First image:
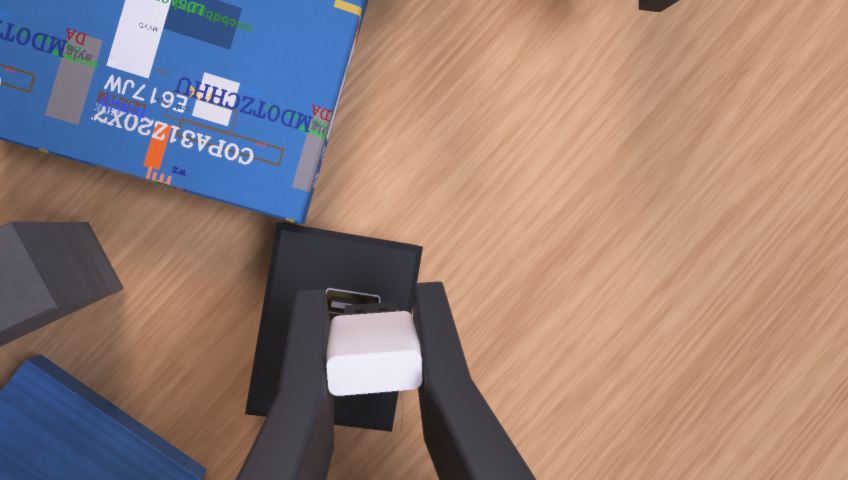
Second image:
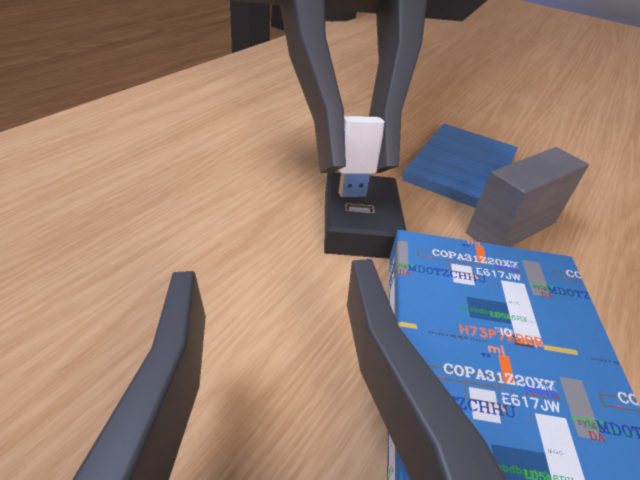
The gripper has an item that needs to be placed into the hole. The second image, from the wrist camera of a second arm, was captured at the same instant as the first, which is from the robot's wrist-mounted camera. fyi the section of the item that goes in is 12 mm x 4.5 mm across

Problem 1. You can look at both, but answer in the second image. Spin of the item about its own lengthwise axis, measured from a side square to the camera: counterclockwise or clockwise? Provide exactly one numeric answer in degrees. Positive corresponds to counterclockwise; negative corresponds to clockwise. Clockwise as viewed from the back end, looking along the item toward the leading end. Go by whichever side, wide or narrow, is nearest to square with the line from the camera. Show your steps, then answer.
Across its leading end, its midline runs from [339, 195] to [364, 194]
Square to the camera, that would run from [339, 192] to [365, 196]
So it's rolled about 20° counterclockwise
Final answer: 20

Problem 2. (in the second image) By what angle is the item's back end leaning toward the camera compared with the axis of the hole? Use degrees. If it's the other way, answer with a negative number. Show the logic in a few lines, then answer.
Leading end at [352, 194]
30 mm back along its center line: [362, 130]
If it were straight, that would be at [362, 135]
The difference has a component of 5.7 px away from the camera
At about 1.14 px/mm, that's 5.7 / 1.14 = 5.0 mm
Its back end leans asin(5.0 / 30) = 10° that way, so its leading end points toward the camera
Final answer: -10

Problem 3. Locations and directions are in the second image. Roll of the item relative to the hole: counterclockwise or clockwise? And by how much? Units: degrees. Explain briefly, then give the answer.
Across its leading end, its midline runs from [339, 195] to [364, 194]
Matched to the hole, that would run from [339, 193] to [365, 195]
So it's rolled about 13° counterclockwise
Final answer: counterclockwise, 13°

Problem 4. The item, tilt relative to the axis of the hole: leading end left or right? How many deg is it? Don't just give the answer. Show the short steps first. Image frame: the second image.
Leading end at [352, 194]
30 mm back along its center line: [362, 130]
If it were straight, that would be at [362, 135]
The difference has a component of 1.8 px left
At about 2.42 px/mm, that's 1.8 / 2.42 = 0.7 mm
Its back end leans asin(0.7 / 30) = 1° that way, so its leading end points right
Final answer: right, 1°
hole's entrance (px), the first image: [351, 303]
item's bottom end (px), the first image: [371, 312]
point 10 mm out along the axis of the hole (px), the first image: [352, 309]
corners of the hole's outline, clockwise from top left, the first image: [327, 289], [379, 297], [376, 318], [323, 310]
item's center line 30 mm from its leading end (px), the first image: [374, 362]
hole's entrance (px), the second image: [359, 208]
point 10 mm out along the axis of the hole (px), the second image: [363, 190]
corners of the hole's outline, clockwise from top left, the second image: [346, 203], [373, 206], [373, 212], [346, 210]
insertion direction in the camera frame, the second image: [-0.09, 0.75, 0.66]
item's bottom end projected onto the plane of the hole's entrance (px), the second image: [350, 206]
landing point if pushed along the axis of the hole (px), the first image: [370, 308]
